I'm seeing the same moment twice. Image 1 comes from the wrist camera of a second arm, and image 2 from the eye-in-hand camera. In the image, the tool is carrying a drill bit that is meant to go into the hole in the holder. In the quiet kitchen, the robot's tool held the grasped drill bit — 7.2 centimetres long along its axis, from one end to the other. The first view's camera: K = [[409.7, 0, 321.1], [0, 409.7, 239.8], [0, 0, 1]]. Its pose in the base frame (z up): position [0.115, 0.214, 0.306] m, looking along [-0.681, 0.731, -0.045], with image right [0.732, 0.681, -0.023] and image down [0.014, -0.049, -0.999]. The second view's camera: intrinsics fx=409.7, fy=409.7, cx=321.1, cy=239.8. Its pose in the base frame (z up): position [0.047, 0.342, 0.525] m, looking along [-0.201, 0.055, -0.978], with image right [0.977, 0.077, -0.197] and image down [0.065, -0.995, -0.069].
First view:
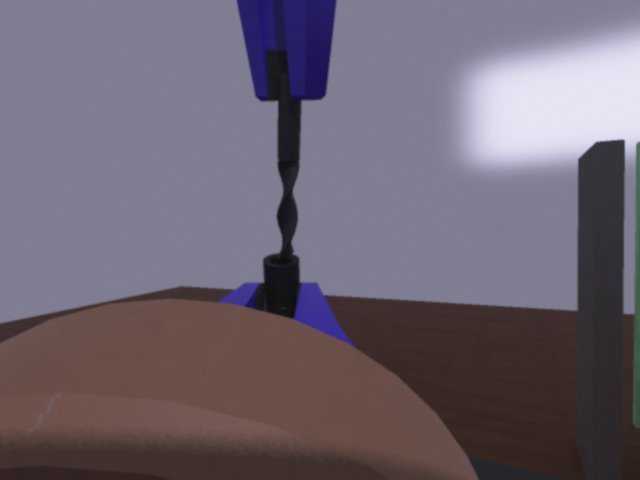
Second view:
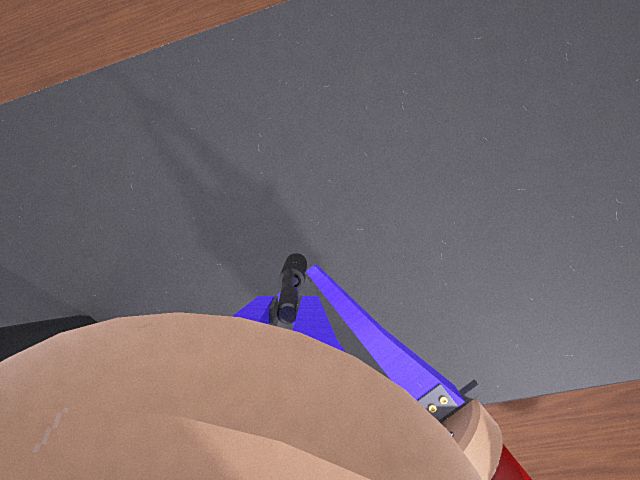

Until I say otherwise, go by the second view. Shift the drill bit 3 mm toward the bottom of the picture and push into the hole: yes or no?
No. Tilt the drill bit's back end 3 deg to the left, pivoting on its leading end. Then make that move, and slide it straight in.
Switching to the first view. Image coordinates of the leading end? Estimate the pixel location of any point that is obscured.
[286, 253]
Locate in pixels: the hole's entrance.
[281, 259]
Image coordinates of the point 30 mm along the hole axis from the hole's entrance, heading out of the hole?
[278, 190]
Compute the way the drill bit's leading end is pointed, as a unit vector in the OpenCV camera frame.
[-0.05, 0.94, 0.35]
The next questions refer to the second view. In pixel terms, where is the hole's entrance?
[291, 281]
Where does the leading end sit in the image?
[291, 276]
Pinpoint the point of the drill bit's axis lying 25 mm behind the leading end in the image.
[290, 286]
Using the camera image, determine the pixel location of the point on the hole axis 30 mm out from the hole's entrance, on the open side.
[287, 295]
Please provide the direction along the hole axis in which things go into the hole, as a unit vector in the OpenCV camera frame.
[-0.01, -0.14, 0.99]
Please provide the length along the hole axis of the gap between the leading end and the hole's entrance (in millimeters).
2
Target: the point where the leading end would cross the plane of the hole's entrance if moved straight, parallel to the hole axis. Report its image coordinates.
[291, 276]
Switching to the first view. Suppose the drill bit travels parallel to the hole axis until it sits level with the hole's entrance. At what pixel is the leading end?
[286, 257]
